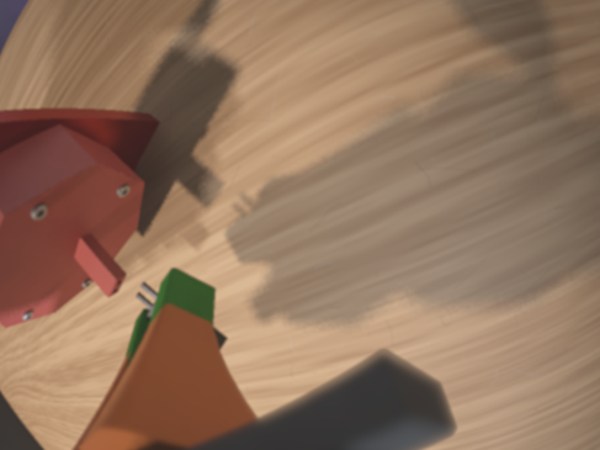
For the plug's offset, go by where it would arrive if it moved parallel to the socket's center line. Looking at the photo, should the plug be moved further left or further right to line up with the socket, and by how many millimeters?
Further left, 5 mm
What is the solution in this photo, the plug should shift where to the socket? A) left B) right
A
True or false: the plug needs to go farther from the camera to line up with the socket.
True
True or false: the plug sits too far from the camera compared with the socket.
False
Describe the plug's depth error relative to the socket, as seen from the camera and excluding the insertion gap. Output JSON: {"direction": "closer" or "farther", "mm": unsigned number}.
{"direction": "closer", "mm": 4}
